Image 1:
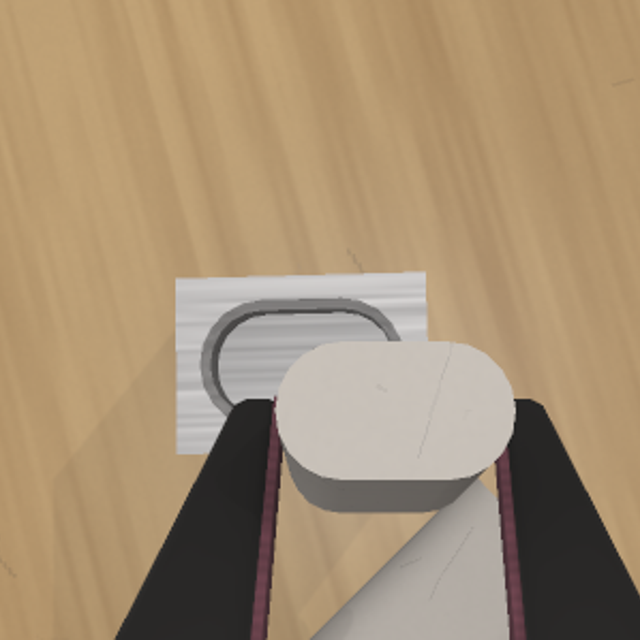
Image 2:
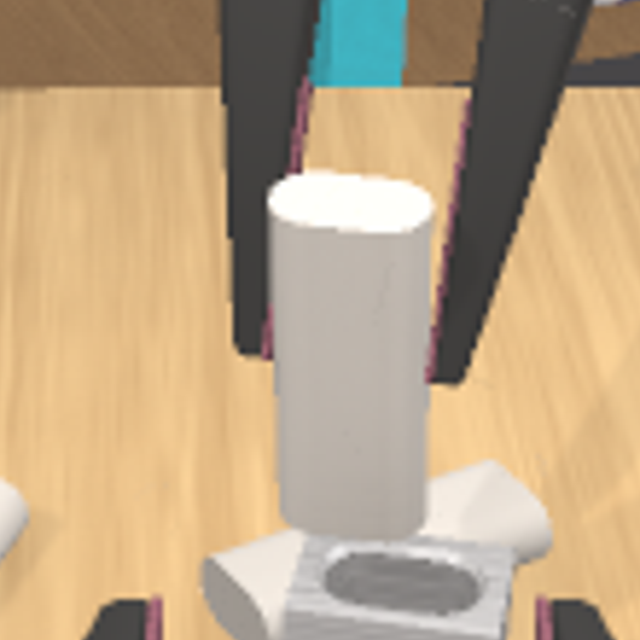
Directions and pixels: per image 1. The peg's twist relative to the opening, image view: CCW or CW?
CW
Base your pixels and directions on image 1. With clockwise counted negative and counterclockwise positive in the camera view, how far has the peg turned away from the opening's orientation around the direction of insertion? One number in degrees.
-2°
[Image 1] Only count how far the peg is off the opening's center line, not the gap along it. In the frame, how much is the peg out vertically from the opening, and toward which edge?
9.8 mm, toward the bottom edge
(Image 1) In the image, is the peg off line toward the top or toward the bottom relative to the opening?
Toward the bottom
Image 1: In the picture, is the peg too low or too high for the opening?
It's too low in the picture.
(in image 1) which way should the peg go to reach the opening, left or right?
left
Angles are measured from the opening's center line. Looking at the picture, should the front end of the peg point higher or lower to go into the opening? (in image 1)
higher
